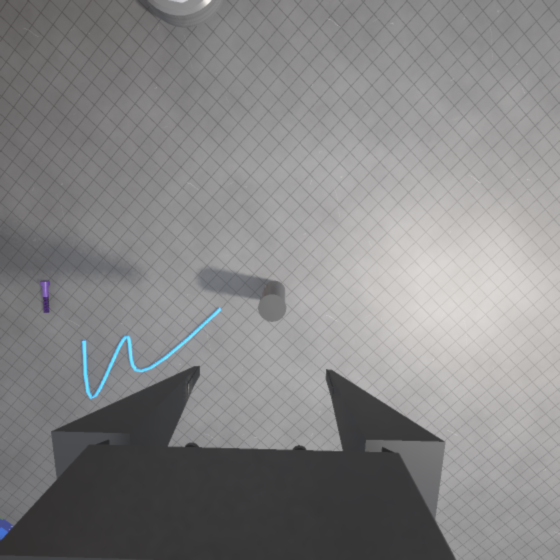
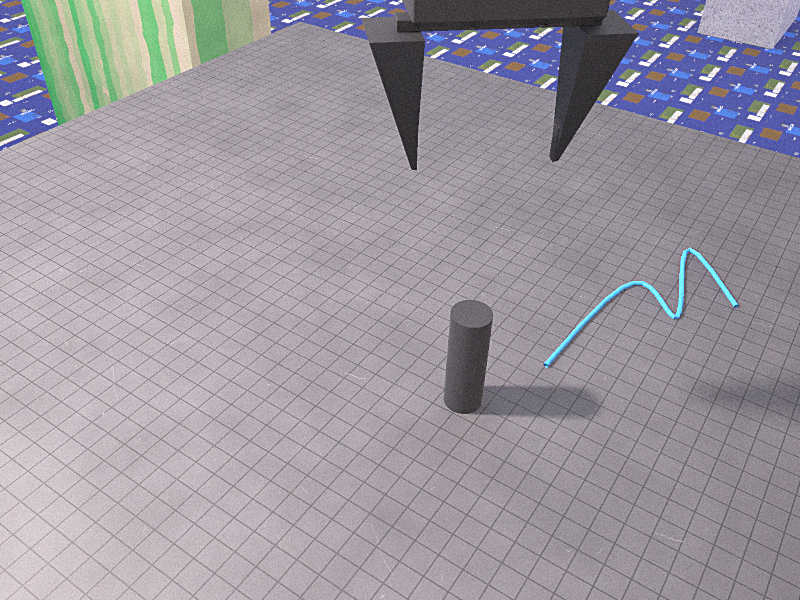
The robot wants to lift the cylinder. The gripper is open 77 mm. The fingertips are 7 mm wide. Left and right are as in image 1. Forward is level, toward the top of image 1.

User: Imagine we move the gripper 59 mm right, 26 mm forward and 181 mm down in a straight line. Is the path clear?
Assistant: No
